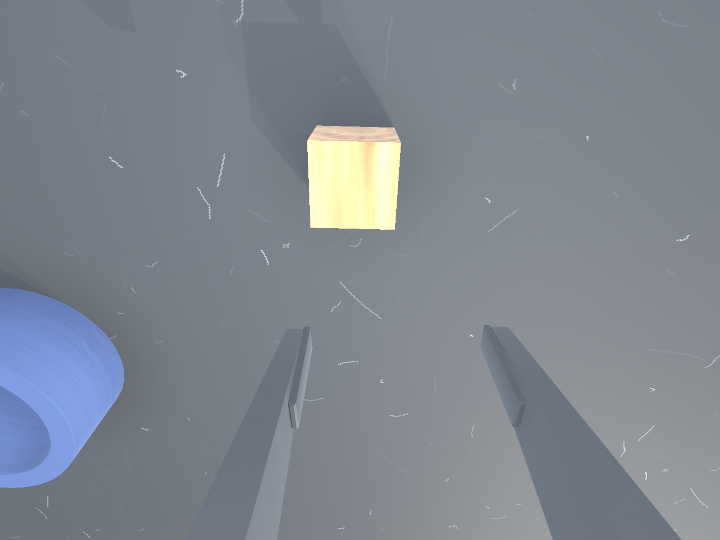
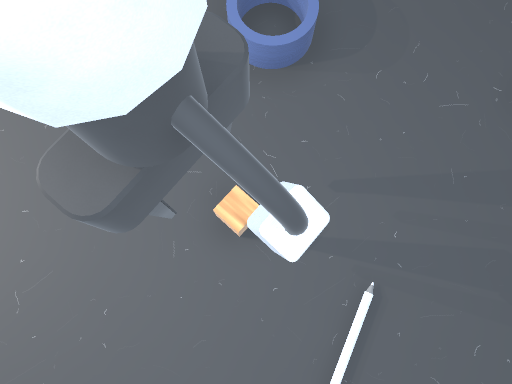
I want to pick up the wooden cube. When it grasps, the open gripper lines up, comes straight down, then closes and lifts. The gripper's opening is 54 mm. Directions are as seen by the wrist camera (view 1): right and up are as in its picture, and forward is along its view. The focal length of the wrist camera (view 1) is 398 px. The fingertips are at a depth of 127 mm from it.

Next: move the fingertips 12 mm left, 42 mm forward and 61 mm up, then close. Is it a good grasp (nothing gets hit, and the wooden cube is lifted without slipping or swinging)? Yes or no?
Yes
